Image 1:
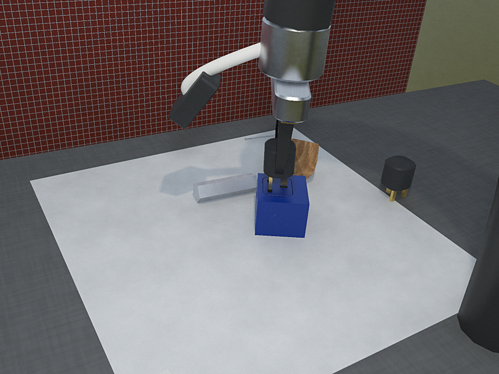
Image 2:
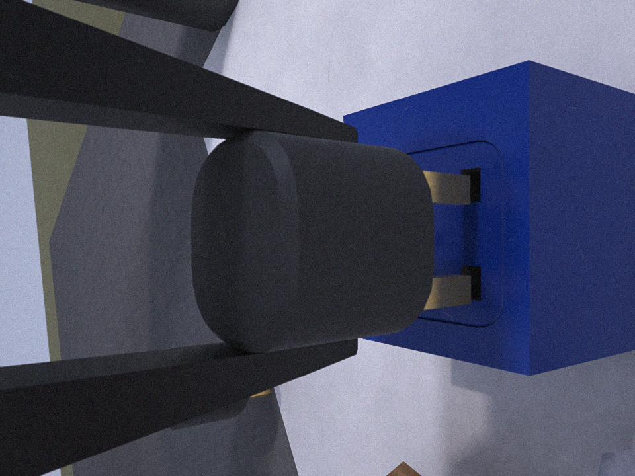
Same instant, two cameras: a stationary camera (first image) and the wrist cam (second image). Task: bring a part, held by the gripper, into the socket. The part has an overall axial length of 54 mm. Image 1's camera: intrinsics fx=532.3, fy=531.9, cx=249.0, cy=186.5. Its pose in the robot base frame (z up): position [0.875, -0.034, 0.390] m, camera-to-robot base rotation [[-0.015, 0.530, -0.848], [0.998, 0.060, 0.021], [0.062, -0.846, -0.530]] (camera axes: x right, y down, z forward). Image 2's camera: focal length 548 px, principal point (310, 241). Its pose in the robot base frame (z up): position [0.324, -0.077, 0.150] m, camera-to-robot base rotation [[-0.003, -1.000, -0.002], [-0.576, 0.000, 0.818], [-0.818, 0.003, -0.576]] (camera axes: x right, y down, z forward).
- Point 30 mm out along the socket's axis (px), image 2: (340, 234)
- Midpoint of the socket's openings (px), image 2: (438, 234)
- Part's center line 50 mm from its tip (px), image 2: (248, 241)

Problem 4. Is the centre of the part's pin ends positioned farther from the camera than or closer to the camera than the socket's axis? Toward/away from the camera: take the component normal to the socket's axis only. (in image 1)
Farther

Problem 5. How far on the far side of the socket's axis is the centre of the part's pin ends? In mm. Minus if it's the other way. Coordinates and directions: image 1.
1.3
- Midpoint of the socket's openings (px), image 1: (277, 186)
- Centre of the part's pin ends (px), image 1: (277, 184)
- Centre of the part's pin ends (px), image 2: (431, 239)
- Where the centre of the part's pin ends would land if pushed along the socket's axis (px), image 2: (438, 239)
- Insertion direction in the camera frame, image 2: [0.82, 0.00, 0.58]
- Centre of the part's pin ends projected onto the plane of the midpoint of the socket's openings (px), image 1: (277, 185)
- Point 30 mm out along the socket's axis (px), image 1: (279, 165)
